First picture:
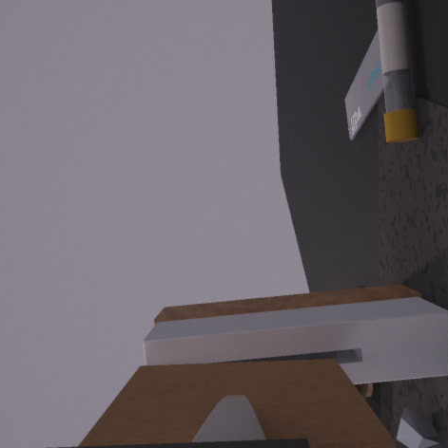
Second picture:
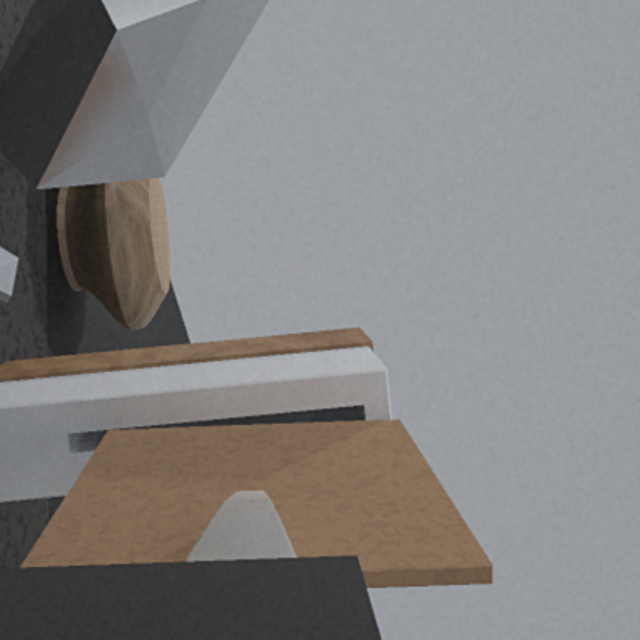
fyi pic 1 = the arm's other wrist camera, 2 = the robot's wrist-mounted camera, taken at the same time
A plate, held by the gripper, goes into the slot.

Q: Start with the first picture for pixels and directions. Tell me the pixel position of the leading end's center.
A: (237, 366)

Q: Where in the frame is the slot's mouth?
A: (262, 364)

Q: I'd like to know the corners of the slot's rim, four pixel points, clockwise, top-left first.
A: (163, 367), (361, 348), (362, 361), (164, 380)

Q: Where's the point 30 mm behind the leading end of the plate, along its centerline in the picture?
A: (236, 390)

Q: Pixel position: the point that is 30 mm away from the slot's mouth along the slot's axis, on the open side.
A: (266, 392)

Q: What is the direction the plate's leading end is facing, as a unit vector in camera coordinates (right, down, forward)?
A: [0.00, 0.02, 1.00]

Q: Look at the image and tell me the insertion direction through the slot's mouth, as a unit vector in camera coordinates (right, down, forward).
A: [0.00, -0.01, 1.00]

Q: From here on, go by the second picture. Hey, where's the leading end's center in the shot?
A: (254, 430)

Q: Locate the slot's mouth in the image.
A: (217, 429)

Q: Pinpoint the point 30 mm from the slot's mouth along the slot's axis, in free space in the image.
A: (209, 467)

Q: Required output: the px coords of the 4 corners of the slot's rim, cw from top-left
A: (67, 433), (364, 404), (366, 424), (69, 453)

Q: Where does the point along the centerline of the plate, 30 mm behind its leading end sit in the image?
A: (253, 473)

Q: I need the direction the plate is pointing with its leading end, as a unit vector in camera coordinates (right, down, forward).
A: [0.00, -0.04, 1.00]

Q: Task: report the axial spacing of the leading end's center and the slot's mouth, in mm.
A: 1 mm

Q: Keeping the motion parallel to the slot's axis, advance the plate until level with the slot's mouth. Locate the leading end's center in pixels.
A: (254, 428)

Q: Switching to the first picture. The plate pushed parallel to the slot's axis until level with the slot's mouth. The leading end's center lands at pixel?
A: (237, 364)

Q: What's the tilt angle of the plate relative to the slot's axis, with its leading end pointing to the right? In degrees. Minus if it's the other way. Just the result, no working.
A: 0

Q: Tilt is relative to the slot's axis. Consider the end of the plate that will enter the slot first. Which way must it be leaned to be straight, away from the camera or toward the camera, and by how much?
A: Toward the camera, 2°

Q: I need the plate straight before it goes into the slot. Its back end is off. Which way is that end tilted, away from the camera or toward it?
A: Toward the camera.

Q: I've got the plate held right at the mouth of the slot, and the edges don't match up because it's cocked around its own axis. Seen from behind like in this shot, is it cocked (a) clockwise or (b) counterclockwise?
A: a

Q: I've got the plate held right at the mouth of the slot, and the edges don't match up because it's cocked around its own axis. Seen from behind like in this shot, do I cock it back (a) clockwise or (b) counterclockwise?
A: b

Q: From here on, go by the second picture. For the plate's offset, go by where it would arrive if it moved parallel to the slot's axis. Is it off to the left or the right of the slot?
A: right
